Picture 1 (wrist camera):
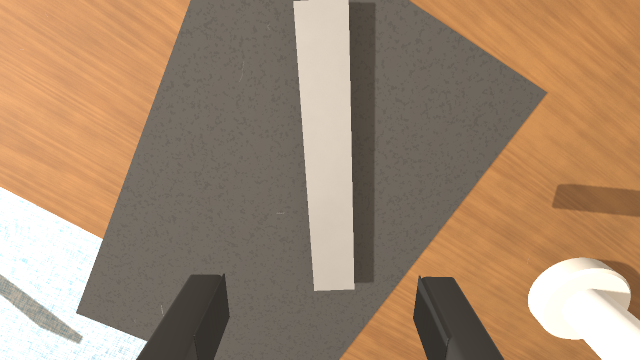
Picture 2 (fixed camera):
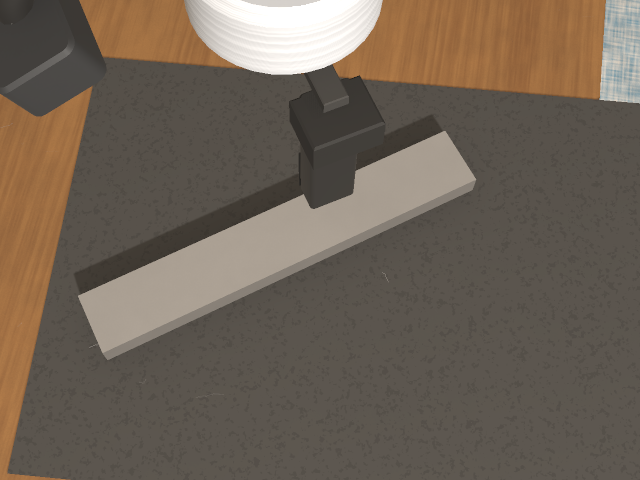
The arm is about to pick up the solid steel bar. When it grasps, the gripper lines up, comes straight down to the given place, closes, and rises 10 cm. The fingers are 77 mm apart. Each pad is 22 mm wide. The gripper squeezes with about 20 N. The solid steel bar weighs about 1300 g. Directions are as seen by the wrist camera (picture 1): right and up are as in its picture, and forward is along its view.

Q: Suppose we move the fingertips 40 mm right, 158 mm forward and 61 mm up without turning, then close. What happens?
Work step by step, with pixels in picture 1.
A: Open fingertips: (322, 164) and (406, 165)
Their height above the table: 4 mm
Way in: a finger hits the solid steel bar at (321, 156).
Answer: A finger hits the solid steel bar on the way in.

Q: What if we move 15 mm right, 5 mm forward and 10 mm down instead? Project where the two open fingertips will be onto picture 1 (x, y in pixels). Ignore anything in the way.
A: (266, 315) and (448, 317)
